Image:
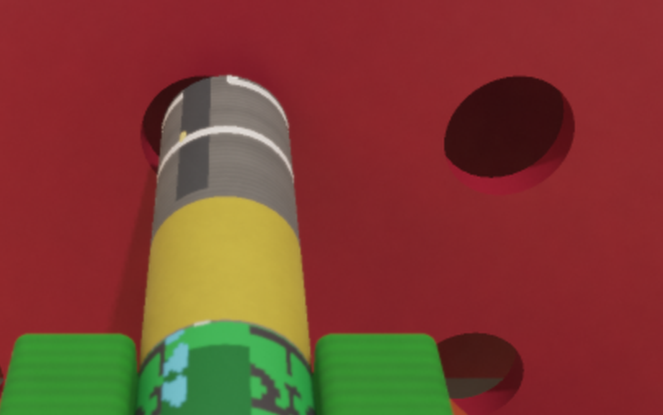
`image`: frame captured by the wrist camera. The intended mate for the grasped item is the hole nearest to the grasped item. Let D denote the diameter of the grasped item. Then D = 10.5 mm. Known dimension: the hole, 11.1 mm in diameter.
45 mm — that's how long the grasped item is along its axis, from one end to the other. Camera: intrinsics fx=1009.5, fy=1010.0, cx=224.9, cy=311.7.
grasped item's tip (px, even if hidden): (225, 131)
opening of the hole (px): (205, 137)
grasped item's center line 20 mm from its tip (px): (225, 277)
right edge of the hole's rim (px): (269, 139)
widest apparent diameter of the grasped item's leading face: 121 px
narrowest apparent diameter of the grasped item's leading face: 107 px
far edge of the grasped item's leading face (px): (223, 183)
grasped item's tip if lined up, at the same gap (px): (204, 147)
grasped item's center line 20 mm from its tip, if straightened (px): (224, 256)
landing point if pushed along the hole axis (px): (225, 122)

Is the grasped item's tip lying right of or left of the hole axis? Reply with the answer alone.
right

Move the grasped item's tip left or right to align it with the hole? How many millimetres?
1.7 mm left

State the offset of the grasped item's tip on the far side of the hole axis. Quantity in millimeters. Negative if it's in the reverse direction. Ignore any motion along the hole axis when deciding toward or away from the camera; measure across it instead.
-1.5

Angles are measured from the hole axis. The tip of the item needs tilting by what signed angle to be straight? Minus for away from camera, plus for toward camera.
-5°
